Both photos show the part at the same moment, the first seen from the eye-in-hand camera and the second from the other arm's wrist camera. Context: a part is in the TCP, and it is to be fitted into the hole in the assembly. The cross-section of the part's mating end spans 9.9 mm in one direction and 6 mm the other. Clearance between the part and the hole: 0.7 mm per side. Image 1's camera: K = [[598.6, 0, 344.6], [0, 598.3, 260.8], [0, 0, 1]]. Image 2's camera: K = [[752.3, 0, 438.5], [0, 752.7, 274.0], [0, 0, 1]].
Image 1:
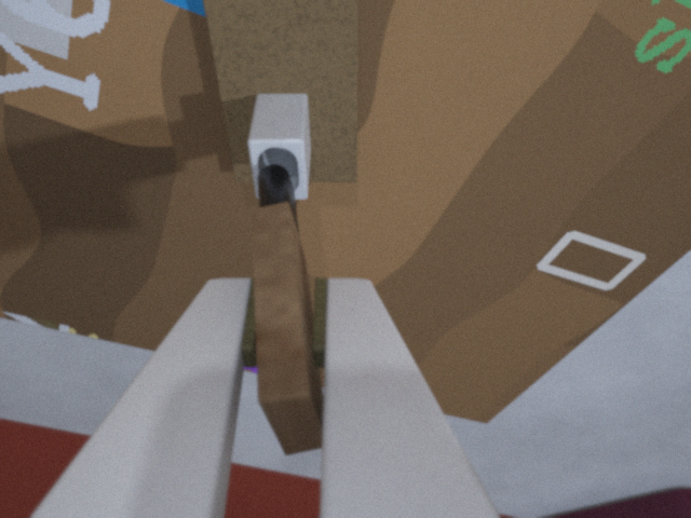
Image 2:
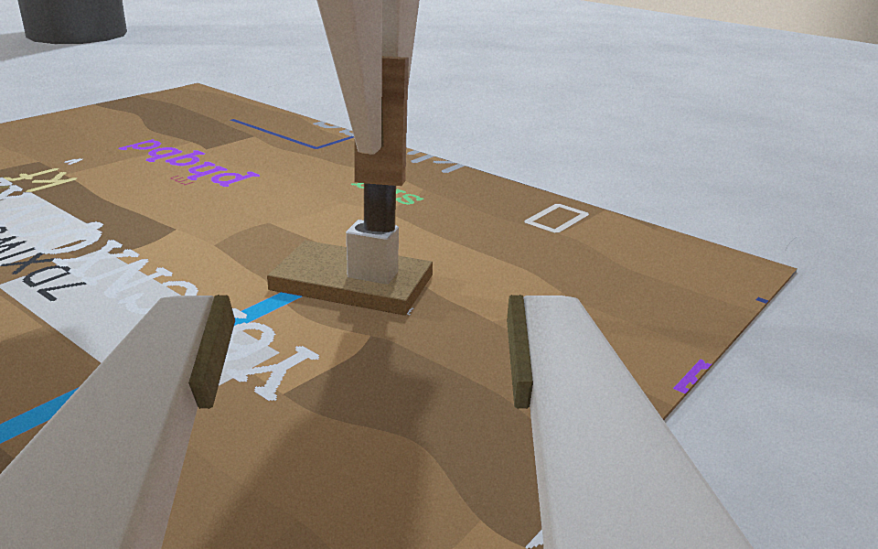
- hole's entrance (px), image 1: [278, 172]
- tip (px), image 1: [276, 184]
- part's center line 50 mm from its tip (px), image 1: [295, 417]
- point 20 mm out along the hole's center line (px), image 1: [269, 248]
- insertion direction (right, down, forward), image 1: [0.00, -0.72, 0.69]
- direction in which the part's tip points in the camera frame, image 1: [-0.13, -0.70, 0.70]
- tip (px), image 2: [379, 229]
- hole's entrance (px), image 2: [372, 228]
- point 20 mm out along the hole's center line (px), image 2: [371, 167]
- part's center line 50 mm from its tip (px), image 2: [381, 61]
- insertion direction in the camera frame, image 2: [-0.03, 0.88, 0.48]
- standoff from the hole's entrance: 1 mm
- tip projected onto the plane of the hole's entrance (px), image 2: [379, 230]
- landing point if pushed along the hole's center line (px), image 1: [276, 182]
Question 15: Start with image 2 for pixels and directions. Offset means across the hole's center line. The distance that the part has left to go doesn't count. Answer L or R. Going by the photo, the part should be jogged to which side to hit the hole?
L
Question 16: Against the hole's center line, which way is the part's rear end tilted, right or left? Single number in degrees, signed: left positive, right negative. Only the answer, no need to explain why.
-1.3
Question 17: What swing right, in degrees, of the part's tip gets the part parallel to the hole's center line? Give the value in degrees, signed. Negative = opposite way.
+1.3
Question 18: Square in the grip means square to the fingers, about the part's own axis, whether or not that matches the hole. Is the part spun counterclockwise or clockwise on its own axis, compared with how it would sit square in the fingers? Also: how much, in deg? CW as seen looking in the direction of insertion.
counterclockwise, 9.3°
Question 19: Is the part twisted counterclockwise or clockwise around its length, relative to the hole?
counterclockwise
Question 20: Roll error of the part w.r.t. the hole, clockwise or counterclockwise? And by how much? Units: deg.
counterclockwise, 8.8°
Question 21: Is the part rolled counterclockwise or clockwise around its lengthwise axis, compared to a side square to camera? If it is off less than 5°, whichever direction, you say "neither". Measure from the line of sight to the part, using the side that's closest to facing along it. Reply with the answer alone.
clockwise
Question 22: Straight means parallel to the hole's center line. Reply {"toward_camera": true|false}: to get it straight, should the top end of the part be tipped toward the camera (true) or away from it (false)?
{"toward_camera": true}
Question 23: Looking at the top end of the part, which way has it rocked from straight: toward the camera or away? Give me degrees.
Away from the camera, 7.6°
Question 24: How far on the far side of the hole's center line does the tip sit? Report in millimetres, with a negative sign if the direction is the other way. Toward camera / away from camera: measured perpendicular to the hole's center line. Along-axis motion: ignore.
-2
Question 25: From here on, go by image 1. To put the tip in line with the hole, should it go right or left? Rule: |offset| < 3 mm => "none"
none
